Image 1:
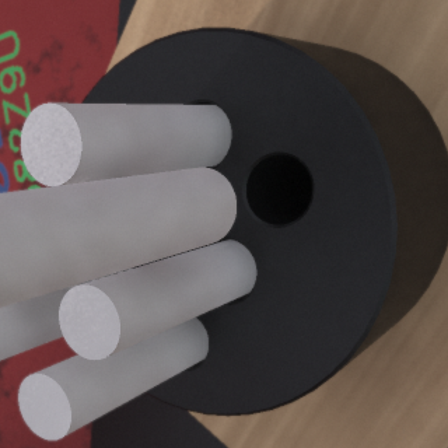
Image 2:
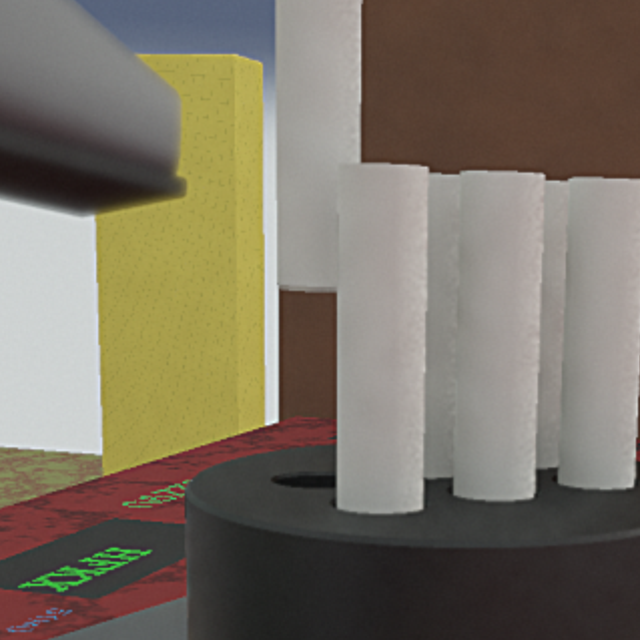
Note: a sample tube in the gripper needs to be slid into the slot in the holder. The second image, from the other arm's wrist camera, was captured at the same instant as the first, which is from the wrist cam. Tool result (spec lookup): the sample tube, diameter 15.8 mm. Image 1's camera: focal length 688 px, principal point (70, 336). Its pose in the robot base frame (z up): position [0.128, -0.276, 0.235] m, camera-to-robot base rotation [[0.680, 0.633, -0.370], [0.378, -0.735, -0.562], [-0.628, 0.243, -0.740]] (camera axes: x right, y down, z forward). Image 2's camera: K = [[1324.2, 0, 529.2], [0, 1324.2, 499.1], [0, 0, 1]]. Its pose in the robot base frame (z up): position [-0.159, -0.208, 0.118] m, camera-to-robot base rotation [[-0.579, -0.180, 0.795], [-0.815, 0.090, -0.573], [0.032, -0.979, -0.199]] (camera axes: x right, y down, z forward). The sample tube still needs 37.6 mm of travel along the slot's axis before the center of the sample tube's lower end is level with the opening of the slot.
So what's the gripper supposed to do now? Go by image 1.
It's lined up and straight, so push it straight in.
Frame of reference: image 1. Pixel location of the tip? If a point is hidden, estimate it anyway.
(203, 206)
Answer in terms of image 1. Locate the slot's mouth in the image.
(277, 190)
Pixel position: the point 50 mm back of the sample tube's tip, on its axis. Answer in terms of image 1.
(46, 240)
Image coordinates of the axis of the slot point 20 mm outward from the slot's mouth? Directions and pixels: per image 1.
(241, 198)
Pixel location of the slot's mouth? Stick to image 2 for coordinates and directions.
(317, 479)
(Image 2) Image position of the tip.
(317, 290)
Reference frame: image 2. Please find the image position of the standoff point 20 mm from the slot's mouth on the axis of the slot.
(317, 380)
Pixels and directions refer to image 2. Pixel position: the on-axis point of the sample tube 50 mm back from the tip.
(318, 20)
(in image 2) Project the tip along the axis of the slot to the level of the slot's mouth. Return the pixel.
(317, 479)
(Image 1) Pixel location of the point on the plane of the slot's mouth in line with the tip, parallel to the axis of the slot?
(277, 190)
